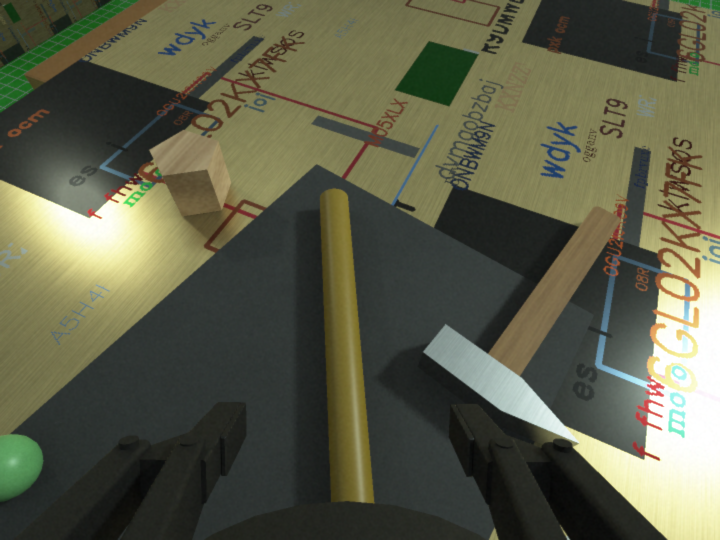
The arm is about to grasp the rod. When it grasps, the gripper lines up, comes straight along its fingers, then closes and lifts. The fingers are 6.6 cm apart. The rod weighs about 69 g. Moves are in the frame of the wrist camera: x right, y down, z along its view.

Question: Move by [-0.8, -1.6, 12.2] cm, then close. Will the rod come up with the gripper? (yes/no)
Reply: yes

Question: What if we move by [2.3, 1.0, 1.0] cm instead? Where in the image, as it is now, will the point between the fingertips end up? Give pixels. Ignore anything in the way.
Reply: [413, 437]

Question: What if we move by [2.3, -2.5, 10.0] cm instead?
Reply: [394, 313]

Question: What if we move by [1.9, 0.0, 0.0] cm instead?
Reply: [405, 419]

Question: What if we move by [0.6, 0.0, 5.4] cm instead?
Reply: [365, 378]

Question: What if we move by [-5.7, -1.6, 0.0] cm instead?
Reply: [173, 369]

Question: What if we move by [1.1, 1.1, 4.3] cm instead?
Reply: [376, 411]
